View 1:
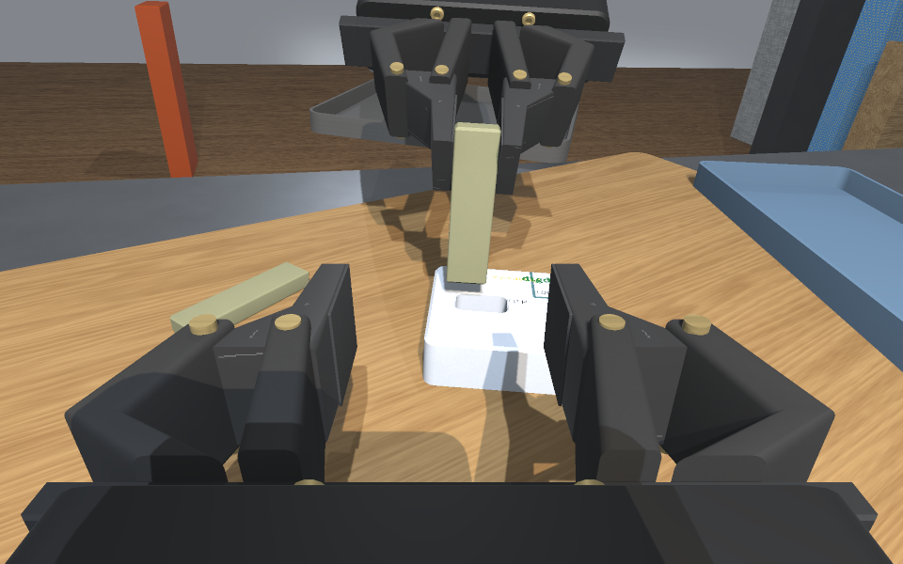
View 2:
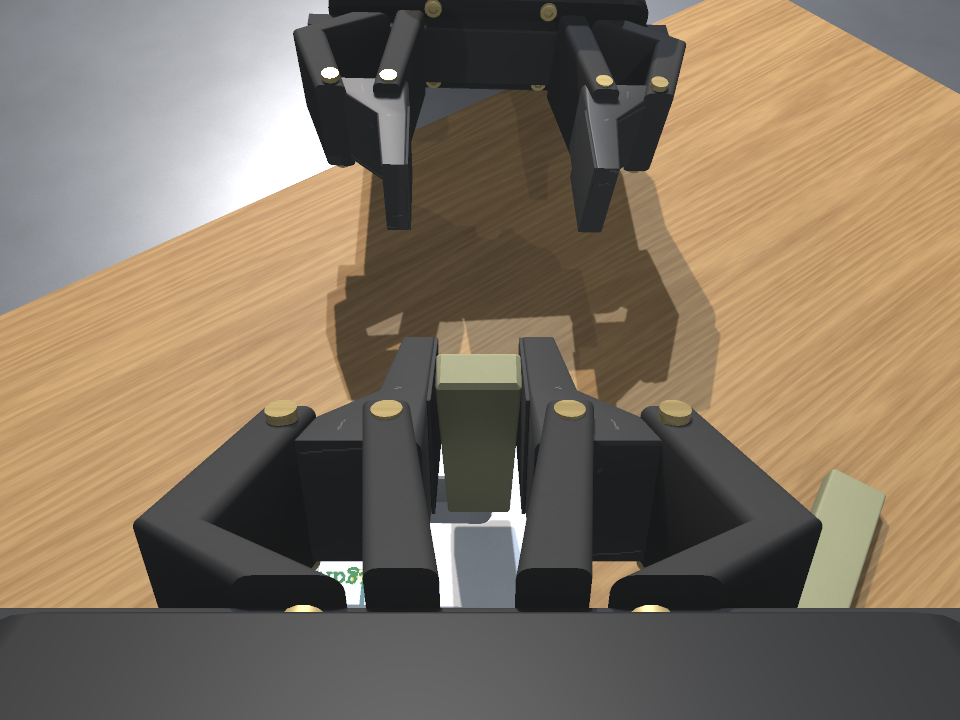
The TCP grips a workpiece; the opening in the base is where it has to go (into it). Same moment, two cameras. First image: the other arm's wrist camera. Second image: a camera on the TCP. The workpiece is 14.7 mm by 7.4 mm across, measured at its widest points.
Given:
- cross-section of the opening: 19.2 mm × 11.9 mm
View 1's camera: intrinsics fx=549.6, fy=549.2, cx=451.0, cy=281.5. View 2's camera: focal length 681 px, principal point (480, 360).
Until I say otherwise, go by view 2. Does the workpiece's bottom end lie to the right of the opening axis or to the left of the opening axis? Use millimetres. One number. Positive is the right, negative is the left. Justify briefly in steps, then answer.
Leading end at (478, 498), opening at (453, 500)
Gap along the axis ≈ 7.7 mm
Pushed straight in, it lands at (478, 510)
Its miss has a component of 24.6 px to the right
Scale that way ≈ 3.98 px/mm
Offset = 24.6 / 3.98 = 6.2 mm
So: 6.2
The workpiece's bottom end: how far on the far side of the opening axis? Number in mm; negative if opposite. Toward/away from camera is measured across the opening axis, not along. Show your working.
View 2: leading end at (478, 498), opening at (453, 500)
View 1: leading end at (466, 279), opening at (481, 302)
Let g be the gap along the axis, d the offset away from view 2's camera, and s the offset to the right in view 2
s ≈ 6.2 mm
In view 2 it looks -0.3 mm out along the axis: 0.38 g + 0.92 d - 0.04 s = -0.3
In view 1 it looks 7.8 mm out along the axis: 0.85 g - 0.53 d - 0.06 s = 7.8
Solving: g = 7.6 mm, d = -3.2 mm
So: -3.2
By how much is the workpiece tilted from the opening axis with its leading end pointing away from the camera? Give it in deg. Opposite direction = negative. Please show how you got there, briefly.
Leading end at (478, 498)
50 mm back along its center line: (478, 390)
If it were straight, that would be at (478, 390)
The difference has a component of 0.0 px further from the camera
At about 4.75 px/mm, that's 0.0 / 4.75 = 0.0 mm
Its rear end leans asin(0.0 / 50) = 0° that way
So: 0
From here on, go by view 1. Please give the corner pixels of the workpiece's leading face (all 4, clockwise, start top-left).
(448, 274), (483, 276), (483, 284), (448, 282)
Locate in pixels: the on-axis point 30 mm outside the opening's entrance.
(488, 229)
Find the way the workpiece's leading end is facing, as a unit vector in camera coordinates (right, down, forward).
[-0.05, 0.86, 0.51]
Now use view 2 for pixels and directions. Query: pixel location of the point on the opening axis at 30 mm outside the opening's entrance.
(449, 446)
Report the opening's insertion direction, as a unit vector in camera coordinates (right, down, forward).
[0.00, 0.56, 0.83]
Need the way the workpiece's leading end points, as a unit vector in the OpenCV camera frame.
[0.00, 0.56, 0.83]
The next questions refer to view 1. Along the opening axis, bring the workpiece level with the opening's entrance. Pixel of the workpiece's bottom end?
(464, 297)
